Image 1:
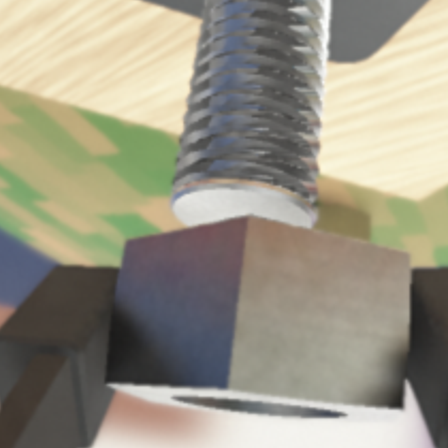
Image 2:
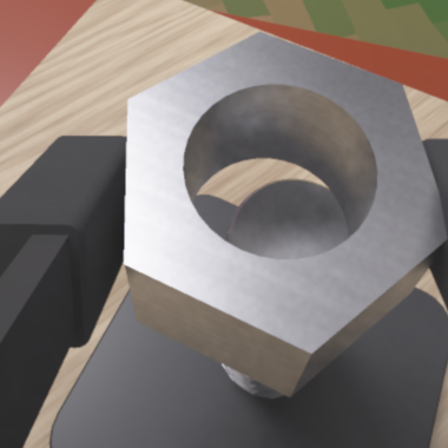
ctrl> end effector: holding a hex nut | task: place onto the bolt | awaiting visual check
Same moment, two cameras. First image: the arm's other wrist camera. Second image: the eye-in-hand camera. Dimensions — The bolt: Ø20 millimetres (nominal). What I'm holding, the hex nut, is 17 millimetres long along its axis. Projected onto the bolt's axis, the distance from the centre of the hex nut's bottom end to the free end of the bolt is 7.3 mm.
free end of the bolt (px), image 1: (241, 218)
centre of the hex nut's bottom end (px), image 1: (273, 270)
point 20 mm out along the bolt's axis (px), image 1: (223, 370)
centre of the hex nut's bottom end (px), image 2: (267, 231)
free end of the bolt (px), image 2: (298, 240)
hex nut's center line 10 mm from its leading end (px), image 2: (274, 193)
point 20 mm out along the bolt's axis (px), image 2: (319, 167)
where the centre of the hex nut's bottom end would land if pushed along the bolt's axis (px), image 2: (262, 254)
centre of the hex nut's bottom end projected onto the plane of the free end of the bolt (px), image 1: (278, 215)
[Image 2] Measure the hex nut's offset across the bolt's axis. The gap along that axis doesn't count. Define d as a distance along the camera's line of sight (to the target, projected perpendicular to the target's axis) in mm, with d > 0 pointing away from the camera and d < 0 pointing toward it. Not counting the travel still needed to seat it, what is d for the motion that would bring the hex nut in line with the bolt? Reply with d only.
3.2
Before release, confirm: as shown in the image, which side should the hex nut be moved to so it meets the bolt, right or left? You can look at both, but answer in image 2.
Right
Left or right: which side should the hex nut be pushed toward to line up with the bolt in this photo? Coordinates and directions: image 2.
right
